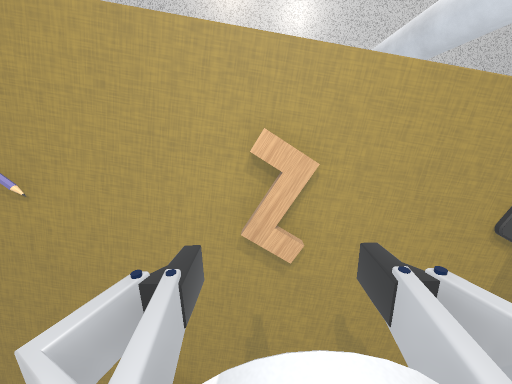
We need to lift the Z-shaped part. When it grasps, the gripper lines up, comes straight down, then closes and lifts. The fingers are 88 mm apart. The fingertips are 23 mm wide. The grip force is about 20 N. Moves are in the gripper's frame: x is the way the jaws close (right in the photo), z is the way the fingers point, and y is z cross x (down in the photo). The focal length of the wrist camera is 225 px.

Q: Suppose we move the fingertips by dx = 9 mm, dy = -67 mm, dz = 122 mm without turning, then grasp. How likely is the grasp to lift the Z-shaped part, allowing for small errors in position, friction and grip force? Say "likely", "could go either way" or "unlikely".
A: unlikely

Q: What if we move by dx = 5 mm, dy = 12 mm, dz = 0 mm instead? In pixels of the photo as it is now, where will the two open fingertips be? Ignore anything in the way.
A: (213, 281) and (365, 279)

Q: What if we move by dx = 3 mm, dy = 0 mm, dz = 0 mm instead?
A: (207, 263) and (363, 261)

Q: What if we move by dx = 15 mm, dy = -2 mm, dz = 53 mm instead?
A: (238, 222) and (349, 220)

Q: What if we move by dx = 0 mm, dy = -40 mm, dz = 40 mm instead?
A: (211, 179) and (339, 176)

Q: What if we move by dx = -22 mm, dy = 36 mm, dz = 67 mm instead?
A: (200, 257) and (298, 256)

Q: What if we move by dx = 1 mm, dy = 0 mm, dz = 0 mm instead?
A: (204, 263) and (360, 261)

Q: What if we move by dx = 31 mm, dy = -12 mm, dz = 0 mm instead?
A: (257, 242) and (418, 240)

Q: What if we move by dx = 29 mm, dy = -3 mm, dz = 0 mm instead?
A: (252, 257) and (410, 255)
